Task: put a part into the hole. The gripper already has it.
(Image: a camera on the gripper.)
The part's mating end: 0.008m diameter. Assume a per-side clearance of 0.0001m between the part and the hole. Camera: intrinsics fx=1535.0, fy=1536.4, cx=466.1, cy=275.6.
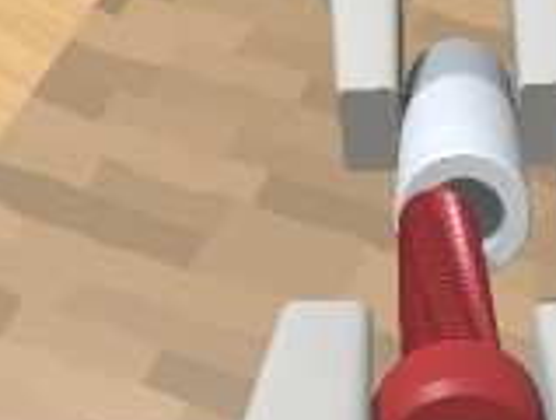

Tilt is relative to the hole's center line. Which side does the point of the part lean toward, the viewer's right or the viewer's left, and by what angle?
The viewer's left, 2.0°

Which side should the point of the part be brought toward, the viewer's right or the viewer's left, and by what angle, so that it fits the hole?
The viewer's right, 2.0°

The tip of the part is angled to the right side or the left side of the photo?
It is angled to the left side.

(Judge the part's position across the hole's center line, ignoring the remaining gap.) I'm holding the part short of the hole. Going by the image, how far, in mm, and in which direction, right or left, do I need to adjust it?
2.5 mm, right

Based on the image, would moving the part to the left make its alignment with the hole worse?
Yes

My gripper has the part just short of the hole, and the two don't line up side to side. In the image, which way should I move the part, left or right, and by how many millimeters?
Right, 2.5 mm
